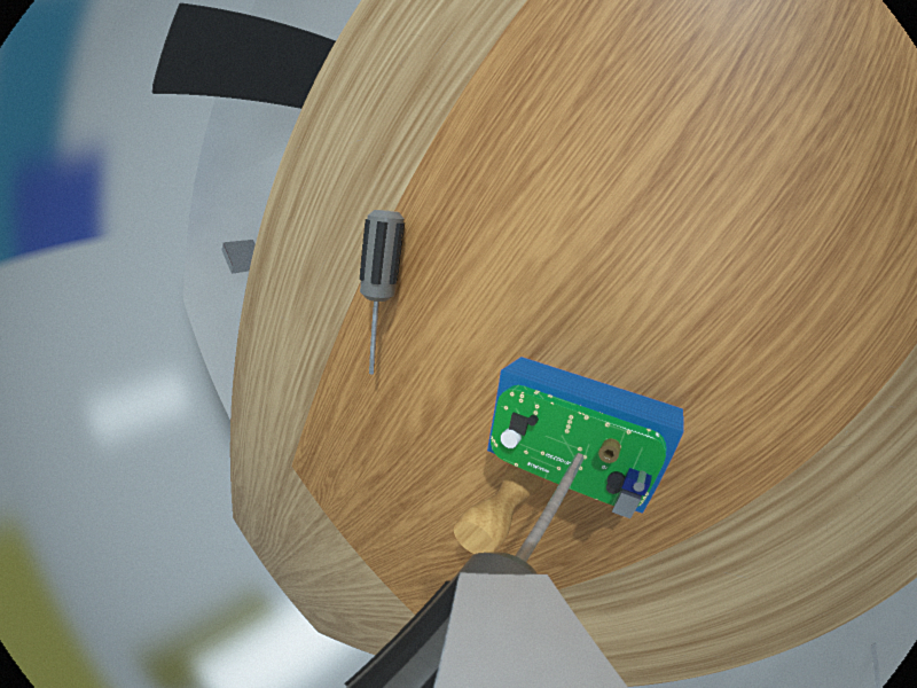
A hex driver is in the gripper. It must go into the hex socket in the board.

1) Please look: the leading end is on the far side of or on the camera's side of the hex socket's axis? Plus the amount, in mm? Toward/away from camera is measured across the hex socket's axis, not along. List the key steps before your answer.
Leading end at (579, 456), hex socket at (608, 454)
Gap along the axis ≈ 11.9 mm
Pushed straight in, it lands at (589, 438)
Its miss has a component of 7.0 px towards the camera
Scale that way ≈ 2.51 px/mm
Offset = 7.0 / 2.51 = 2.8 mm
Answer: 2.8 mm to the camera's side
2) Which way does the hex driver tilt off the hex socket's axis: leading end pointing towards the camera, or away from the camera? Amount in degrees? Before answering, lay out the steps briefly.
If it were straight, the hex driver would be seen about 35° from end-on
It's seen about 40° from end-on
Its rear end leans 40 - 35 = 5° away from the camera, so its leading end points towards the camera
Answer: 5° towards
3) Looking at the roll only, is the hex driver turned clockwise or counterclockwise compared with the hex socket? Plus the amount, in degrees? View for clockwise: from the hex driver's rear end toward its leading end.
Hard to tell from this view: somewhere between 6° clockwise and 30° counterclockwise. A closer look or another angle would help.
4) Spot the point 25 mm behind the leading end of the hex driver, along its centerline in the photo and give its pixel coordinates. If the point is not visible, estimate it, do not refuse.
(549, 511)
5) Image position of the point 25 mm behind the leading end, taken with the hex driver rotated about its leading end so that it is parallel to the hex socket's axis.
(551, 506)
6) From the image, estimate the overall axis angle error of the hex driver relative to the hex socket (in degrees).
5
